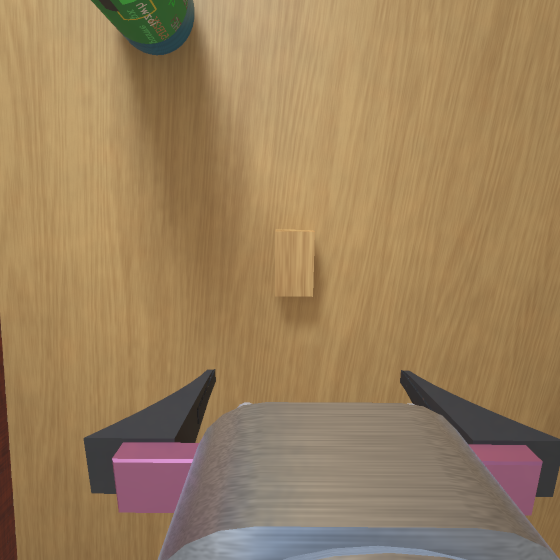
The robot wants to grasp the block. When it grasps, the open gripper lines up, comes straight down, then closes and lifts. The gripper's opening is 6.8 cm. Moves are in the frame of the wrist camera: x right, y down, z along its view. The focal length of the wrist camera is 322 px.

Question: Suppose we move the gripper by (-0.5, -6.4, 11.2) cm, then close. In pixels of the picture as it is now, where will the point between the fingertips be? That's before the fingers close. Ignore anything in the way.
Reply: (287, 239)

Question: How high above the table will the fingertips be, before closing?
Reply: 0.8 cm

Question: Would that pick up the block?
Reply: Yes.

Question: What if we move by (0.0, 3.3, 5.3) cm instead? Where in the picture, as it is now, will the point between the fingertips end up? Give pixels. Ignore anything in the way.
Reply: (299, 408)

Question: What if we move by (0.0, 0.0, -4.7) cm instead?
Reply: (326, 439)

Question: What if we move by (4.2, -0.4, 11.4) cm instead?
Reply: (352, 323)

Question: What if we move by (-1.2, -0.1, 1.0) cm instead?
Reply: (276, 366)
